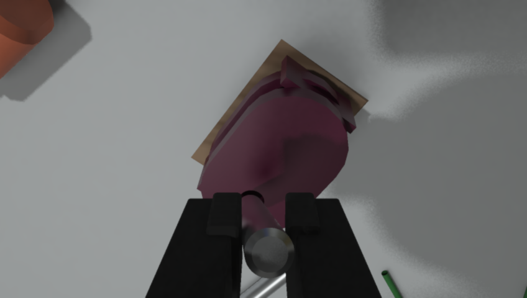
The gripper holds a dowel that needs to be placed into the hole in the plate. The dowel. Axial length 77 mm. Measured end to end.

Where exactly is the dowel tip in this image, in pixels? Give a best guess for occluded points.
(250, 207)
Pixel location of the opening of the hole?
(251, 201)
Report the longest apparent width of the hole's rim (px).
26 px
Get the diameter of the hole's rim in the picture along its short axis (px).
21 px
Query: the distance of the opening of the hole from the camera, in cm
17.3 cm
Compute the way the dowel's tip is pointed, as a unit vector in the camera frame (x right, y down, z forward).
[-0.07, 0.02, 1.00]
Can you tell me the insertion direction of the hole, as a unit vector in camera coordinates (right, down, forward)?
[0.05, -0.47, 0.88]
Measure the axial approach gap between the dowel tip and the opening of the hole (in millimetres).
10.5 mm
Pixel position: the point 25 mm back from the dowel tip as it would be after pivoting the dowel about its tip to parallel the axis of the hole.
(243, 261)
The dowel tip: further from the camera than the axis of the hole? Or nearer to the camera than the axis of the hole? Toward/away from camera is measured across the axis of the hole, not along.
Nearer
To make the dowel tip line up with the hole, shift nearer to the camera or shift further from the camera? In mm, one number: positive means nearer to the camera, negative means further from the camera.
-4.6
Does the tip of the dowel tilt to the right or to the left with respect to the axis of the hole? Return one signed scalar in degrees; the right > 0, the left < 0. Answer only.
-3
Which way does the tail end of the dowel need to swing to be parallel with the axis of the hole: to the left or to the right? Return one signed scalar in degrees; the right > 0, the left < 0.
-3
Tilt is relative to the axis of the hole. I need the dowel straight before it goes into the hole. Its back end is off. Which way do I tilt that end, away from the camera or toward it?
Away from the camera.
